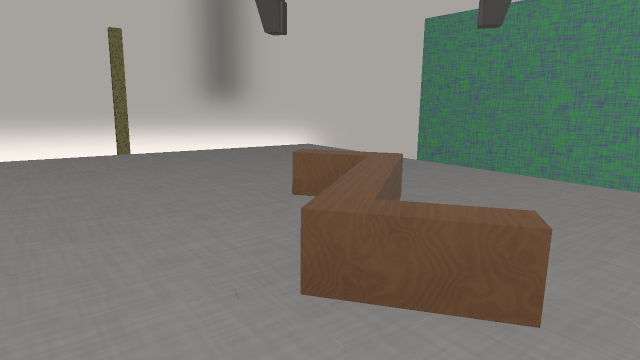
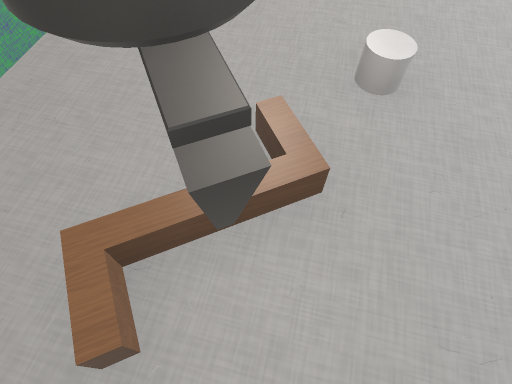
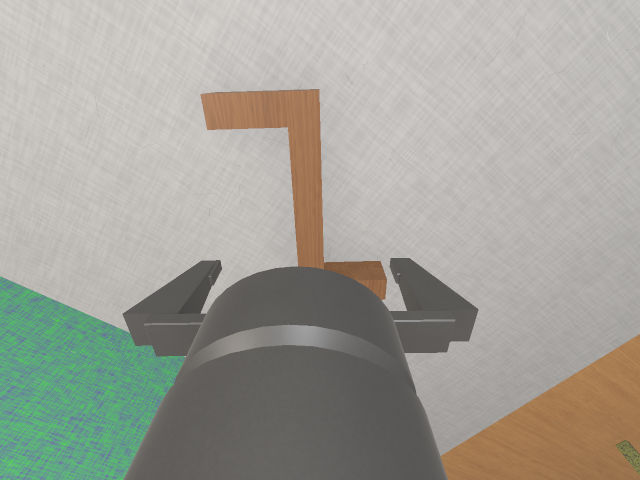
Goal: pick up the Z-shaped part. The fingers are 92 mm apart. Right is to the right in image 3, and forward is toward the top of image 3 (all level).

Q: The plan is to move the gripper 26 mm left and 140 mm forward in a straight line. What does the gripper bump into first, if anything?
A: Nothing
